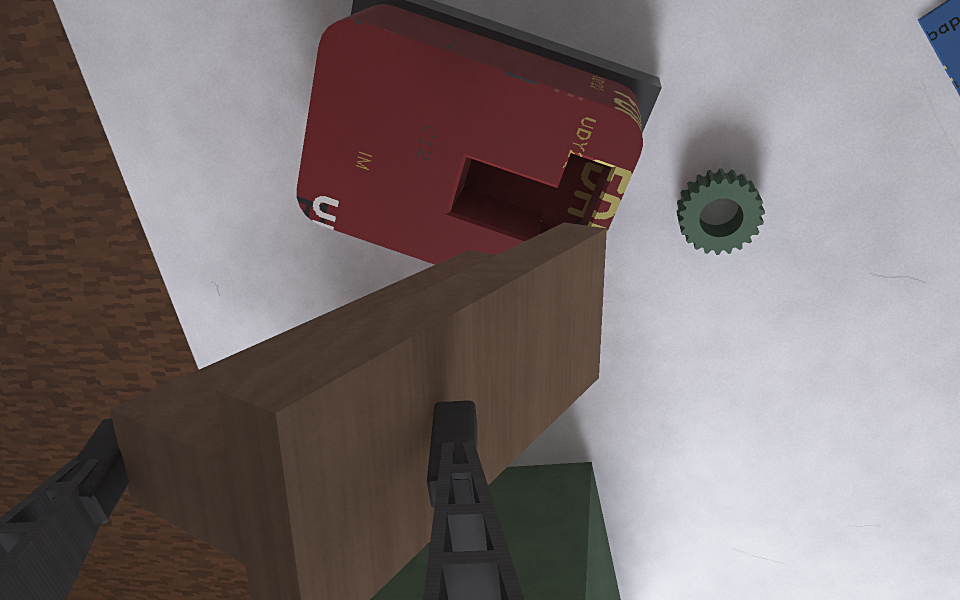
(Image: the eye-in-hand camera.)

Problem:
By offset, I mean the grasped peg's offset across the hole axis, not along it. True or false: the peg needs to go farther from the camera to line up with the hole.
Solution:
False

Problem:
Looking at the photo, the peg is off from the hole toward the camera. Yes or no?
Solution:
No

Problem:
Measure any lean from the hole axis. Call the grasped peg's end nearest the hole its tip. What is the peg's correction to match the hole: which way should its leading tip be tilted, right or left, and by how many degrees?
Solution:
Left, 24 degrees

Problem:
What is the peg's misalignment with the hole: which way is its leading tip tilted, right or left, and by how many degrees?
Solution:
Right, 24 degrees

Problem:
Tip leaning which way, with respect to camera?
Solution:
Away from the camera.

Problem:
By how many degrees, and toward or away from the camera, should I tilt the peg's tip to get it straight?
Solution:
3 degrees, toward the camera.

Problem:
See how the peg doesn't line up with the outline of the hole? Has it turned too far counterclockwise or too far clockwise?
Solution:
counterclockwise

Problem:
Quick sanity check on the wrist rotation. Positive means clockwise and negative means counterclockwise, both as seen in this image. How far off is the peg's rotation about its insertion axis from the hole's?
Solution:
-20°

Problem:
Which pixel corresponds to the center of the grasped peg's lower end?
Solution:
[532, 292]

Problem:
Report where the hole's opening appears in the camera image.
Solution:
[521, 208]

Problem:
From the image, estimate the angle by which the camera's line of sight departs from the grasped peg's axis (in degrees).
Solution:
34°

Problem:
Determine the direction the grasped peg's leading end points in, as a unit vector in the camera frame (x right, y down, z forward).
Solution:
[0.54, -0.30, 0.78]

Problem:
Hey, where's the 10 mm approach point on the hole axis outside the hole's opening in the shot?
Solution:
[517, 220]

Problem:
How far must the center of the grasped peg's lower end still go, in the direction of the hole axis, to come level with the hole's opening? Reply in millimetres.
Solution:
35.9 mm

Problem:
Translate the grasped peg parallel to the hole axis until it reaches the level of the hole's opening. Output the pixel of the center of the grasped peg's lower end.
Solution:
[544, 237]
